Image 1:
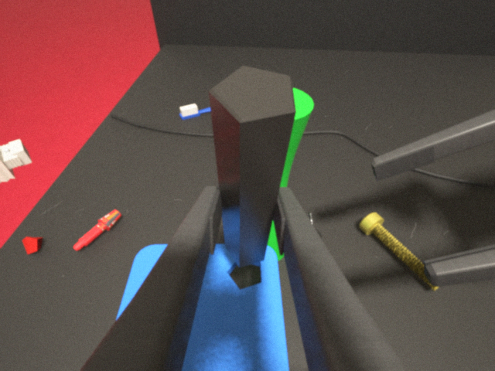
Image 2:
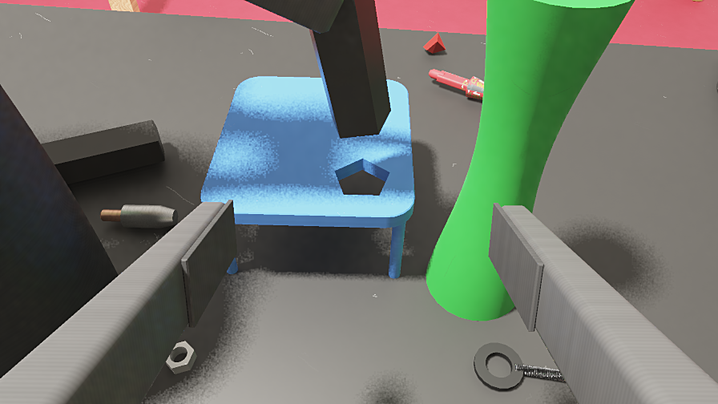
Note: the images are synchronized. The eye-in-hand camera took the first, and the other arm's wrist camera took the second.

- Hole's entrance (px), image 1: [245, 272]
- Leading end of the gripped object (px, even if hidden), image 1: [246, 248]
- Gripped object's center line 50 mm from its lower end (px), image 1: [249, 198]
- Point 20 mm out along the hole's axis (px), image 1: [246, 254]
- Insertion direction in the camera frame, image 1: [-0.01, 0.70, 0.71]
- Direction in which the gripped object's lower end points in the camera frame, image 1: [-0.02, 0.57, 0.82]
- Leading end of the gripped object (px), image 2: [360, 121]
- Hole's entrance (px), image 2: [362, 177]
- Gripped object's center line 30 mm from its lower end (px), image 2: [344, 44]
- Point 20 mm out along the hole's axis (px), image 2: [362, 138]
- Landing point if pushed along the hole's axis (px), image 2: [360, 178]
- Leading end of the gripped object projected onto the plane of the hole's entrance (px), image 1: [246, 273]

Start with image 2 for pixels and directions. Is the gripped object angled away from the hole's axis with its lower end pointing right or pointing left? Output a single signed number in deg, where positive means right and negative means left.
10

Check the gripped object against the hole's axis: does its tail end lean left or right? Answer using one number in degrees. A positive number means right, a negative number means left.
-10

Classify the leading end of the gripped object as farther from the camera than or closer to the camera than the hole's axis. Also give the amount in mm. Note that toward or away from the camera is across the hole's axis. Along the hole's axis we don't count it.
0 mm

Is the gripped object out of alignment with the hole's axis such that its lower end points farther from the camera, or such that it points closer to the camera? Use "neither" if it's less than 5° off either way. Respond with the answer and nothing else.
neither
